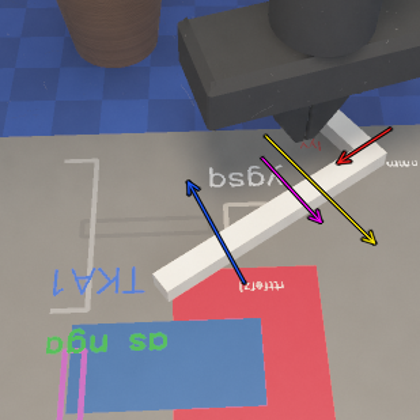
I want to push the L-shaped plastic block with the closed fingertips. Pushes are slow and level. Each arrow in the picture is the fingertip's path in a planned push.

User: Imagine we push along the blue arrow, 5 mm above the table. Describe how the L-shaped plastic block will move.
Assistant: It slides, and turns clockwise by about 35° (seen from above).
